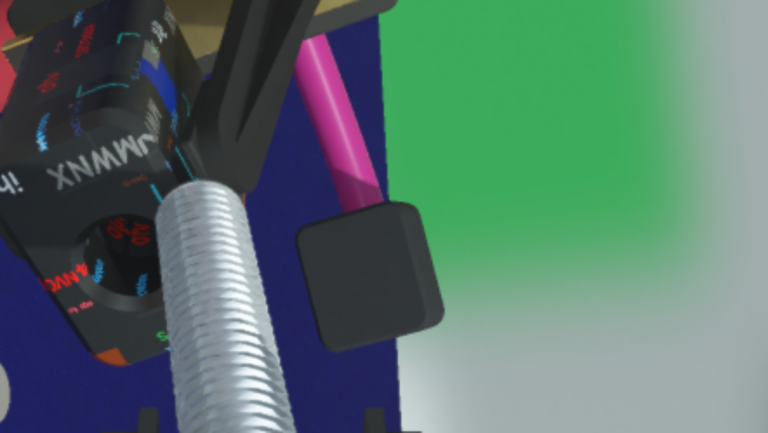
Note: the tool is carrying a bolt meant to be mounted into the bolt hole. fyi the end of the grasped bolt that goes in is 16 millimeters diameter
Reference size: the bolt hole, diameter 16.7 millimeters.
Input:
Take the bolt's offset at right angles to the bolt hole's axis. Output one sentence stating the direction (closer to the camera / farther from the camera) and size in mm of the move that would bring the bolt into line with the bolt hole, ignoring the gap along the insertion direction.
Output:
Move it 12.1 mm farther from the camera.
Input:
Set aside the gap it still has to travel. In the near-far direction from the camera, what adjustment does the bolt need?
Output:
Move it farther from the camera.
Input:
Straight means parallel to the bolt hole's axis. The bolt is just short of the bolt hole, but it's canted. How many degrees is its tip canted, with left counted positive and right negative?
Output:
+7°
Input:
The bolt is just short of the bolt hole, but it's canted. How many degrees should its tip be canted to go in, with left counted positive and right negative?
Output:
-7°
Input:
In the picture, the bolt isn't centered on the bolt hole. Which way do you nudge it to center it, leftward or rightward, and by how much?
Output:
Leftward, 11.3 mm
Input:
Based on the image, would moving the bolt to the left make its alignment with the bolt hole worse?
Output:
No
